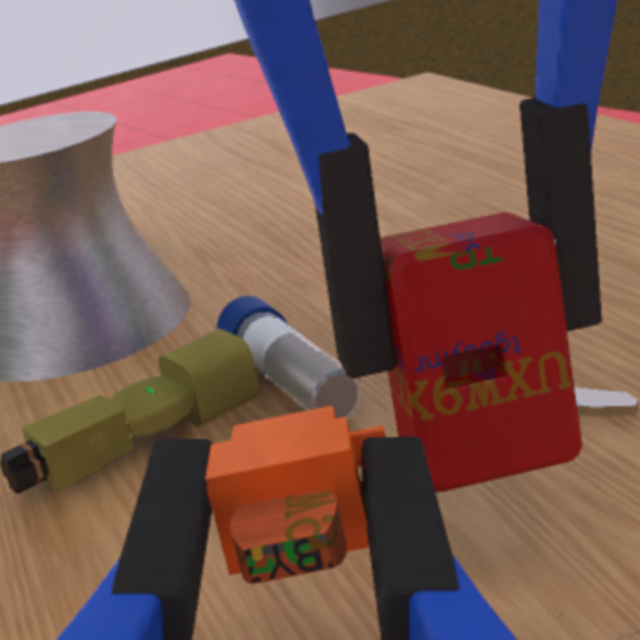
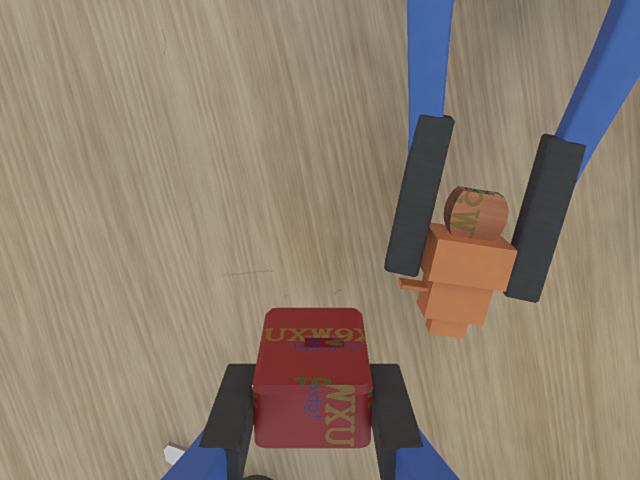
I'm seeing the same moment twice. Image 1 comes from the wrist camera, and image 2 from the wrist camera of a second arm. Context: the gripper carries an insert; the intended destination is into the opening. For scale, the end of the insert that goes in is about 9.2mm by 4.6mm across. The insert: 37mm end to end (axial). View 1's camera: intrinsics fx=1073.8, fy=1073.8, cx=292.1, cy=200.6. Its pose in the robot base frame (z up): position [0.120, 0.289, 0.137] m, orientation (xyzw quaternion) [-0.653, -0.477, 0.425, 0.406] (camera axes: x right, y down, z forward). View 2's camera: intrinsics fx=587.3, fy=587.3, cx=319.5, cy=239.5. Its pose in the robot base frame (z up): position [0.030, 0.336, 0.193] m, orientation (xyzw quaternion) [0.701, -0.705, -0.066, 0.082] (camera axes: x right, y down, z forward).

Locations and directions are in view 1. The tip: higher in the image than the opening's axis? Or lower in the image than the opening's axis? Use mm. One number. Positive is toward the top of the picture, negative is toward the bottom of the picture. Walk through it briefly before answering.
Tip at (289, 429), opening at (474, 367)
Gap along the axis ≈ 1.0 mm
Pushed straight in, it lands at (288, 426)
Its miss has a component of 49.5 px toward the bottom of the picture
Scale that way ≈ 6.24 px/mm
Offset = 49.5 / 6.24 = 7.9 mm
Answer: -7.9
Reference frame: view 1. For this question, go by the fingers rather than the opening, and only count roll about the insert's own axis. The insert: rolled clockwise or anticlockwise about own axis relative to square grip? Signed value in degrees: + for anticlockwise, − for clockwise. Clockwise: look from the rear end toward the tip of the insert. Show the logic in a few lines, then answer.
Across its tip, its midline runs from (261, 434) to (317, 423)
Square in the fingers, that would run from (261, 429) to (318, 428)
So it's rolled about 12° anticlockwise
Answer: 12
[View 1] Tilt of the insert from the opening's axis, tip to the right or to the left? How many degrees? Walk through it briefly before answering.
Tip at (289, 429)
30 mm back along its center line: (288, 528)
If it were straight, that would be at (326, 510)
The difference has a component of 37.3 px to the left
At about 7.9 px/mm, that's 37.3 / 7.9 = 4.7 mm
Its rear end leans asin(4.7 / 30) = 9° that way, so its tip points to the right
Answer: right, 9°
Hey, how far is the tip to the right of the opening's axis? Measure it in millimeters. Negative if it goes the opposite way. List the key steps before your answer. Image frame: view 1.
Tip at (289, 429), opening at (474, 367)
Gap along the axis ≈ 1.0 mm
Pushed straight in, it lands at (288, 426)
Its miss has a component of 185.8 px to the left
Scale that way ≈ 6.3 px/mm
Offset = 185.8 / 6.3 = 29.5 mm
Answer: -29.5
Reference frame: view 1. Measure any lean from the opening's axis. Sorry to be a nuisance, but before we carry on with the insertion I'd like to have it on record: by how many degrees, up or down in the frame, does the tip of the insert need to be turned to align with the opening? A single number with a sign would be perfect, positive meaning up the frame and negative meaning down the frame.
-4°
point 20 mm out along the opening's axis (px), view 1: (521, 409)
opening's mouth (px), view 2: (324, 341)
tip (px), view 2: (444, 332)
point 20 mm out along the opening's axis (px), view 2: (324, 267)
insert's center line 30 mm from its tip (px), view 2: (473, 220)
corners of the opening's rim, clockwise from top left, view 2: (305, 336), (343, 336), (344, 346), (304, 346)
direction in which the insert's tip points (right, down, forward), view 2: [-0.17, 0.94, 0.31]
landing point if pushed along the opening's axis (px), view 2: (443, 335)
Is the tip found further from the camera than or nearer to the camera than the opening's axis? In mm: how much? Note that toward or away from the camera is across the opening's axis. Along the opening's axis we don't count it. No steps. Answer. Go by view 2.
further, 6.5 mm
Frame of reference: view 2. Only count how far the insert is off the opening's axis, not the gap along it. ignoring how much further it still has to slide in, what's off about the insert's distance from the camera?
it's too far
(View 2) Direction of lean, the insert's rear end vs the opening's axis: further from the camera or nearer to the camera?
further
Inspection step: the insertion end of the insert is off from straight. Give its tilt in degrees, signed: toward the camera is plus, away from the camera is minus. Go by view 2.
4°
